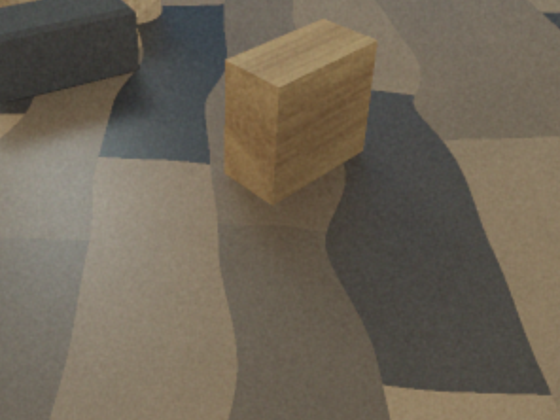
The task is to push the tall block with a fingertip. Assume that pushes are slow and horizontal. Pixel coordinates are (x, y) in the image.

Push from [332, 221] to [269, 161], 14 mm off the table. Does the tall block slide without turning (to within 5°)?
No.
